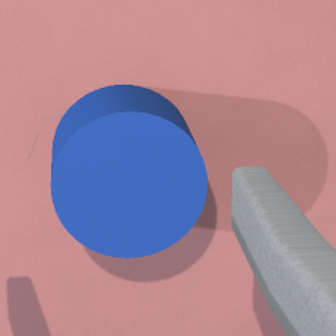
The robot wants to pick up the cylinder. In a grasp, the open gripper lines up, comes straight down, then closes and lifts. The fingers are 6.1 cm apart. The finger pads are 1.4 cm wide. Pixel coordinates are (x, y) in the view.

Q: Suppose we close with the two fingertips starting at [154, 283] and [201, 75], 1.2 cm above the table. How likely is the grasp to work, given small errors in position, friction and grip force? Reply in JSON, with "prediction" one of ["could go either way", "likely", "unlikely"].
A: {"prediction": "could go either way"}
